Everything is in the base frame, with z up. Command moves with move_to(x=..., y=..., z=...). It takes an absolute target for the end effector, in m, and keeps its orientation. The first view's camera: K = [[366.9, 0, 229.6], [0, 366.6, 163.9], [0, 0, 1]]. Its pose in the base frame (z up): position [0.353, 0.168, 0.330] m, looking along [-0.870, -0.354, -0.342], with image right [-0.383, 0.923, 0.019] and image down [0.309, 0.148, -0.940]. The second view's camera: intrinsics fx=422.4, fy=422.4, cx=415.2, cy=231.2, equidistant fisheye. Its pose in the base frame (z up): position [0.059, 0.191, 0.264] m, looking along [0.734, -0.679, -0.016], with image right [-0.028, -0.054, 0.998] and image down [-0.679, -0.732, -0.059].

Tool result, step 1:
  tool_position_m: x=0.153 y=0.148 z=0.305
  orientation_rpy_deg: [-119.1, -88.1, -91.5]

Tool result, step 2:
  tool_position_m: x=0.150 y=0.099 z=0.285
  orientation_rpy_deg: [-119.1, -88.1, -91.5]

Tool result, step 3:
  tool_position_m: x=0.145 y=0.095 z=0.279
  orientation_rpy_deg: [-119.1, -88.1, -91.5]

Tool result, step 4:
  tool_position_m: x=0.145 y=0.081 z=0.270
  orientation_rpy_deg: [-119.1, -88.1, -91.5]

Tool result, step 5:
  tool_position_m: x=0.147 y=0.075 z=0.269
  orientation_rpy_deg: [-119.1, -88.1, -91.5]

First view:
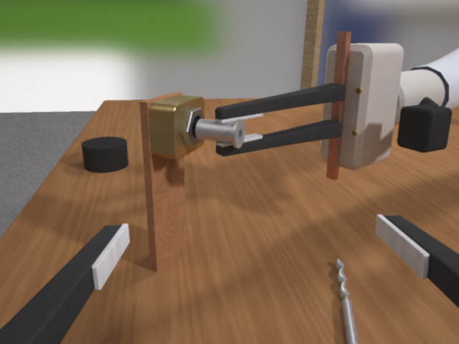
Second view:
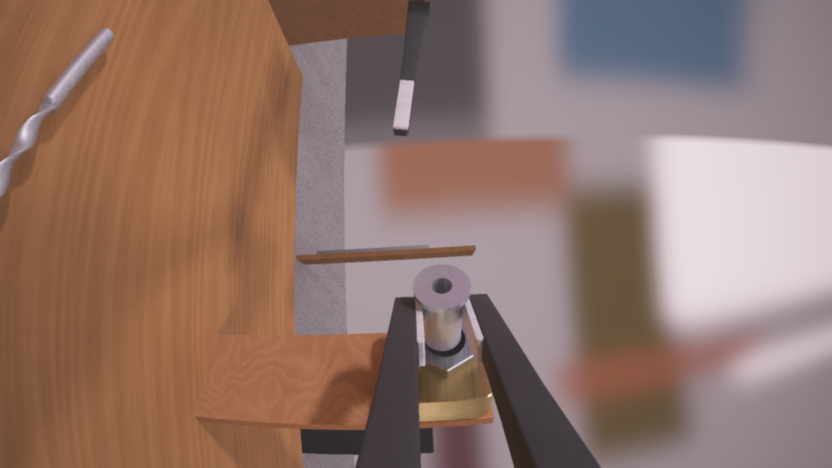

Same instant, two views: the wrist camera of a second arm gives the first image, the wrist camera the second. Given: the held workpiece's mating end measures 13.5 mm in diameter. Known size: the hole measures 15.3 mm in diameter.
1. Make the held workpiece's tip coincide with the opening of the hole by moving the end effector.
move_to(x=0.147, y=0.073, z=0.270)

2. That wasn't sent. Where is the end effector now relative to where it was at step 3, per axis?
x=0.002 y=-0.020 z=-0.010

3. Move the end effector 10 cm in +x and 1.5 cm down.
move_to(x=0.247, y=0.075, z=0.254)
